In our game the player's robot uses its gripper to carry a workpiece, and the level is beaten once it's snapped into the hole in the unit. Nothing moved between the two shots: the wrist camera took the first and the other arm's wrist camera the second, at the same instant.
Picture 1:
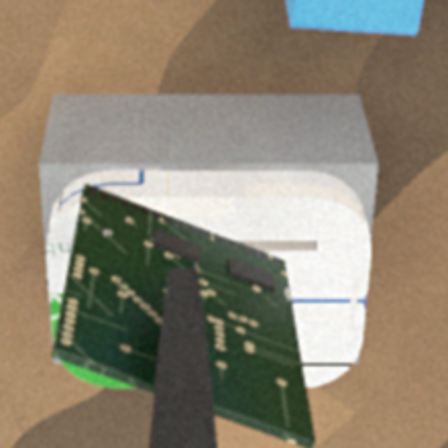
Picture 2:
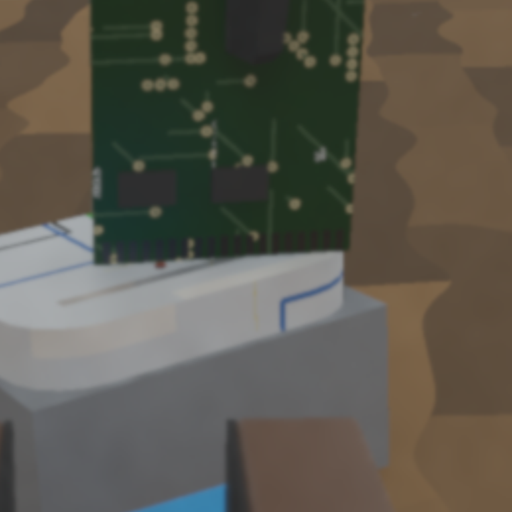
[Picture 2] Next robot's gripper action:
Tilt the workpiece's back end 4 degrees to the left and 6 degrees away from the viewer, pivoting on its leading end. Twist it 23 degrees anticlockwise, as seen from its back end. Shift the workpiece 7.6 mm to the left and 3.5 mm away from the viewer. Then push it straight in.

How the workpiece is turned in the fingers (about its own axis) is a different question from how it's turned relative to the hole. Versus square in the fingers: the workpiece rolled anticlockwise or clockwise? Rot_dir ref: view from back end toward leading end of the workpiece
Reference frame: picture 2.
clockwise
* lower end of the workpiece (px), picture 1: (185, 224)
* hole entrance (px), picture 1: (209, 245)
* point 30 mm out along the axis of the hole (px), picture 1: (212, 345)
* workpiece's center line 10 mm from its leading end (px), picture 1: (185, 249)
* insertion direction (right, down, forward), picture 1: [0.00, -0.53, 0.85]
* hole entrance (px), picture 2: (174, 273)
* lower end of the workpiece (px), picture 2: (222, 257)
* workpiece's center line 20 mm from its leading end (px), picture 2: (225, 135)
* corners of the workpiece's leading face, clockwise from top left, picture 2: (93, 262), (346, 247), (348, 251), (94, 266)
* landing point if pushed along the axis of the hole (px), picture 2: (223, 278)
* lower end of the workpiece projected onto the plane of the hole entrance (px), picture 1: (185, 214)

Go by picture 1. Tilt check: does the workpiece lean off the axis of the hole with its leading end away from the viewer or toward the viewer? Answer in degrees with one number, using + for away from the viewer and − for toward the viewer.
+7

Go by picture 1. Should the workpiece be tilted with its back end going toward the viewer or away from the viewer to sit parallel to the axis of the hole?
away
